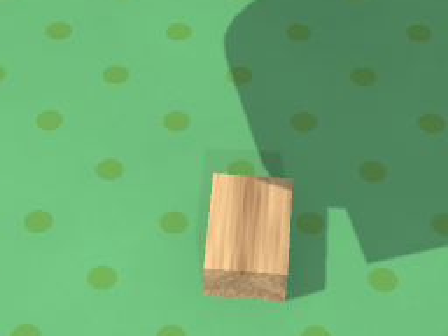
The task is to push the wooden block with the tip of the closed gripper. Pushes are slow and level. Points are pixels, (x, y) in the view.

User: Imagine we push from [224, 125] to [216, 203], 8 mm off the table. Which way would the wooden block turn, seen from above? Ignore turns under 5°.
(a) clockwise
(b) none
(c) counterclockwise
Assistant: c
